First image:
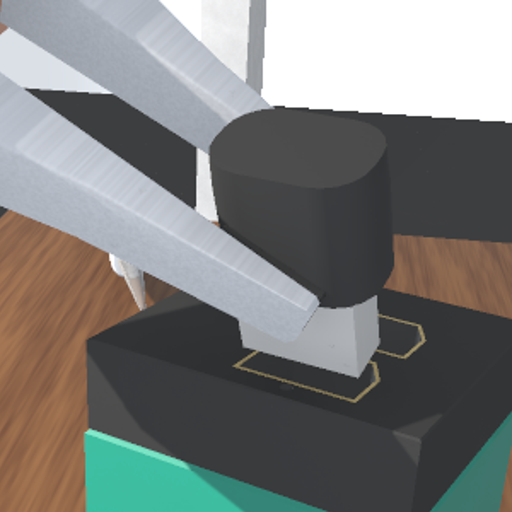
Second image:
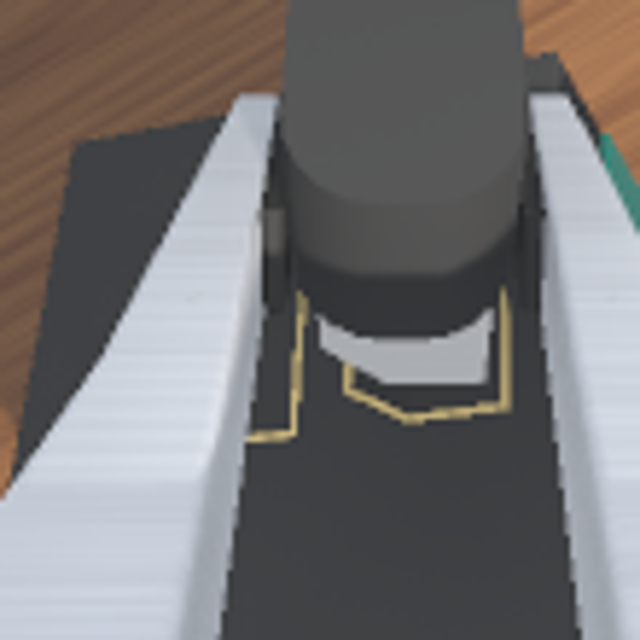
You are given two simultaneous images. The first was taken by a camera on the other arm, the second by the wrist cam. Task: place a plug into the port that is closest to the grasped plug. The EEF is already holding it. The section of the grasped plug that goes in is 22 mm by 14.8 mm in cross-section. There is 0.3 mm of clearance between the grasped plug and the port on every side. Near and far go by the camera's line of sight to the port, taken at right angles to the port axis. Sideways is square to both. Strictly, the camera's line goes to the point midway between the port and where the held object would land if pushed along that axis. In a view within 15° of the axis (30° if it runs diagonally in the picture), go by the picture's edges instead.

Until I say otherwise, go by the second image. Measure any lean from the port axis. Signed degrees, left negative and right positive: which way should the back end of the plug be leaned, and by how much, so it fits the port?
-16.9°
